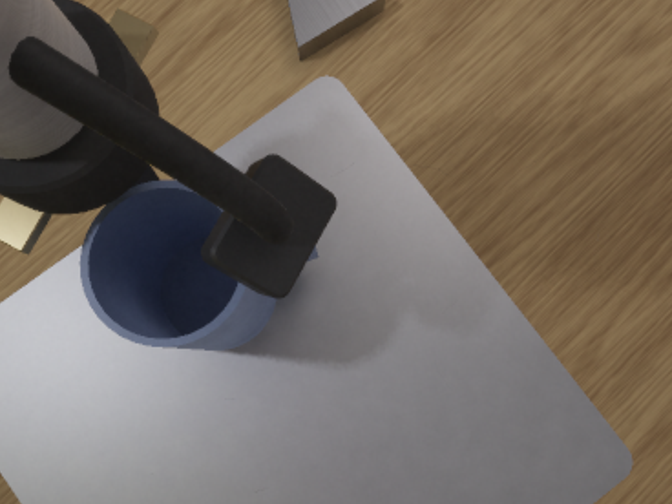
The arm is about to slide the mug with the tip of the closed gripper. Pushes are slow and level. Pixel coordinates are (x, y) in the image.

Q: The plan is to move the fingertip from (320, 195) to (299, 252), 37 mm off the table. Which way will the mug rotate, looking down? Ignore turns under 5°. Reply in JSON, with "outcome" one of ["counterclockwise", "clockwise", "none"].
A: {"outcome": "clockwise"}

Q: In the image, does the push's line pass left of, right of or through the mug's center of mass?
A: Right of it

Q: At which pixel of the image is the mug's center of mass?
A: (210, 276)

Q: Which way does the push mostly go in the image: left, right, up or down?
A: down
